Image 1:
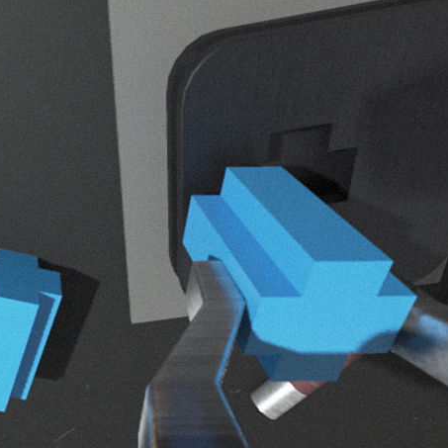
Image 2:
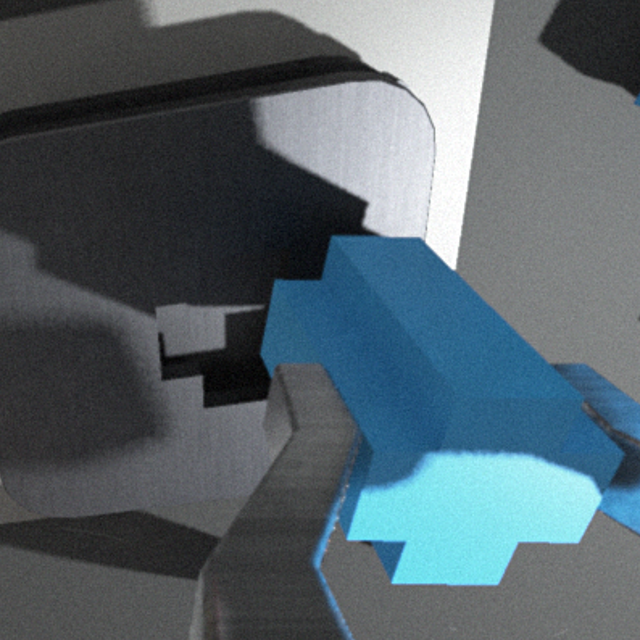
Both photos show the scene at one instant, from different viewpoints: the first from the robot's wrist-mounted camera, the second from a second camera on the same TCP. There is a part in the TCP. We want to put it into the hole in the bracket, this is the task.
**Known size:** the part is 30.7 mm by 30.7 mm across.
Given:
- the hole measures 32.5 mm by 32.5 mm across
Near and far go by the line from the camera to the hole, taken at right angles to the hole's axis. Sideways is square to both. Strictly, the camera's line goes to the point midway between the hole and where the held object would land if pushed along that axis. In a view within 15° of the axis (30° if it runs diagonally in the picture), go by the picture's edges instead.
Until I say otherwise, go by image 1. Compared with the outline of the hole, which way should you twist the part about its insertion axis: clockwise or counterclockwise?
Twist it counterclockwise.

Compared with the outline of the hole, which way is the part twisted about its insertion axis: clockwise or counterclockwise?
It's twisted clockwise.

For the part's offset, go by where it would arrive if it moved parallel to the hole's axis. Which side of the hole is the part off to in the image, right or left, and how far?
Left, 16.5 mm
